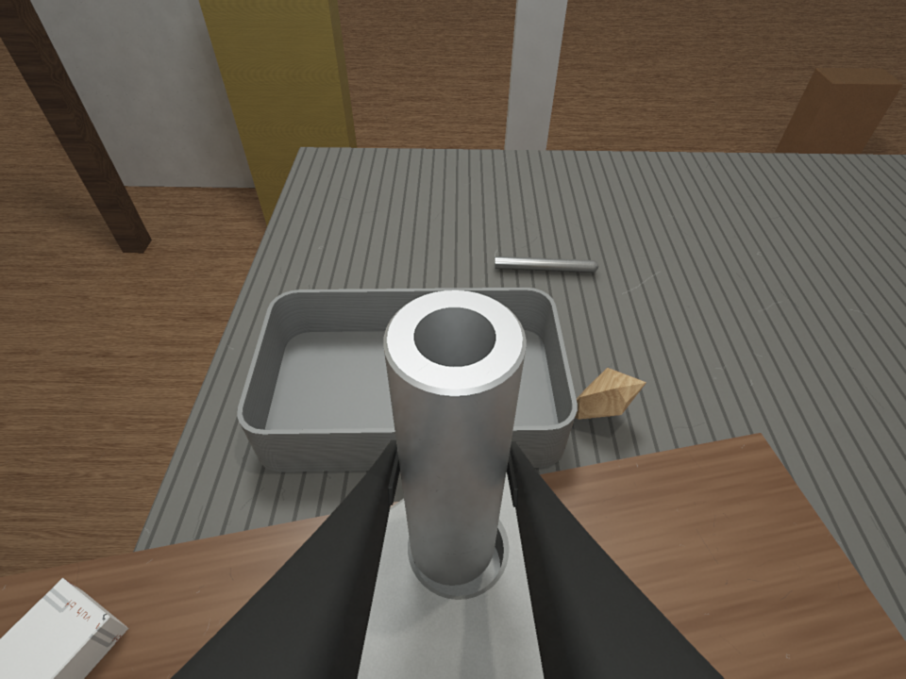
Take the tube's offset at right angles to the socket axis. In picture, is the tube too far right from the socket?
No
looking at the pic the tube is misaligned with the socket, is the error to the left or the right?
to the left
